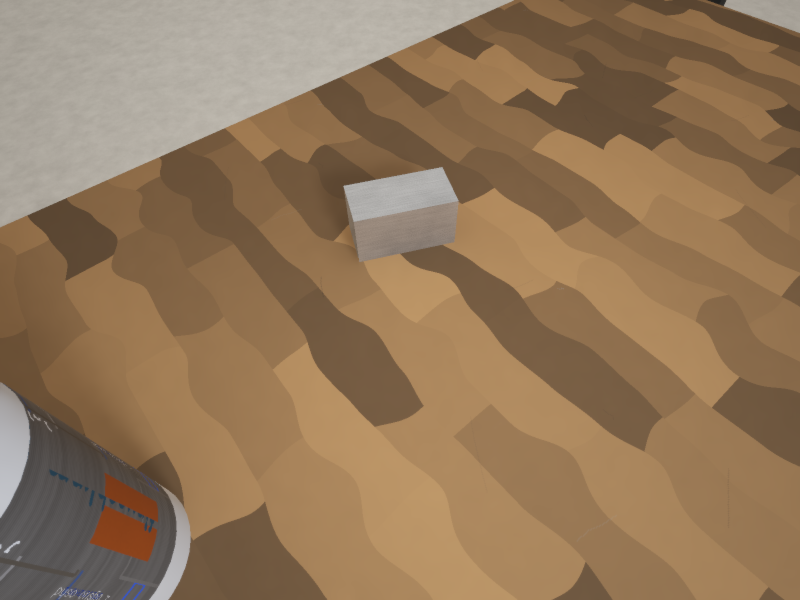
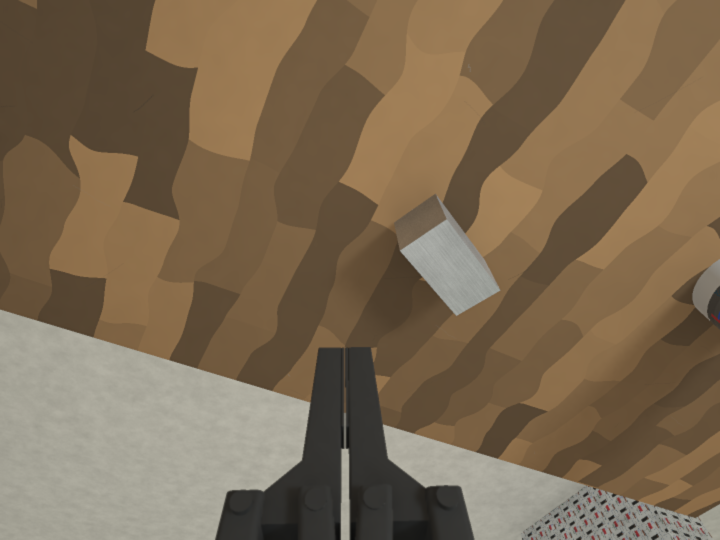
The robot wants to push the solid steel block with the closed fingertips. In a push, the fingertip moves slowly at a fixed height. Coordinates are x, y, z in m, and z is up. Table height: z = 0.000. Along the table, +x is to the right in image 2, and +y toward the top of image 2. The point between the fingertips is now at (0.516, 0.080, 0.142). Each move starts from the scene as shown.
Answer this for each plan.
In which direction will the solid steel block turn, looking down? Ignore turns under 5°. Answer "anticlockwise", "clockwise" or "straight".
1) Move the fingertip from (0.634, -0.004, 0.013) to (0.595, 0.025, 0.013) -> straight
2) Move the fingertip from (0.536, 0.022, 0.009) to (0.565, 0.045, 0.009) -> clockwise
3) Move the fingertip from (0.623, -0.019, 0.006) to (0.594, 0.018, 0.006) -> straight
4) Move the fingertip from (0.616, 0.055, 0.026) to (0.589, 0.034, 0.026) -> clockwise
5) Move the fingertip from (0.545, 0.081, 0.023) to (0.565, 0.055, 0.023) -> straight
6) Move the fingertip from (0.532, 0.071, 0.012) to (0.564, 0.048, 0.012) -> straight
